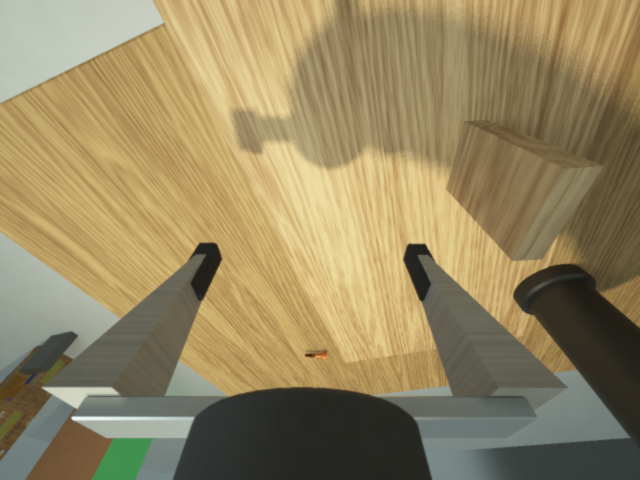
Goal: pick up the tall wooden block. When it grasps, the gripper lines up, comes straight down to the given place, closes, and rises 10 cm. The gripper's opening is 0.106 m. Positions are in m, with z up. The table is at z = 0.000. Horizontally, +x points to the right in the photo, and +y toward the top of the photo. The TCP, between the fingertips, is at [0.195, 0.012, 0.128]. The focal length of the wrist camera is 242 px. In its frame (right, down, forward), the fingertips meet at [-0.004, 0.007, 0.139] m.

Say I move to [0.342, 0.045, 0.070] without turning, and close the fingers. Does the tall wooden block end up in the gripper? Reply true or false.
true

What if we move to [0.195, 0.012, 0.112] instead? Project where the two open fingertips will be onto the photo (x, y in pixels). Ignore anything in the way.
[228, 235] and [397, 235]

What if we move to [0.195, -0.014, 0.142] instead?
[223, 300] and [402, 300]

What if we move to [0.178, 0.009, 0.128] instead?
[191, 255] and [374, 255]

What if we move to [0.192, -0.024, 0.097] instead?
[242, 260] and [380, 260]
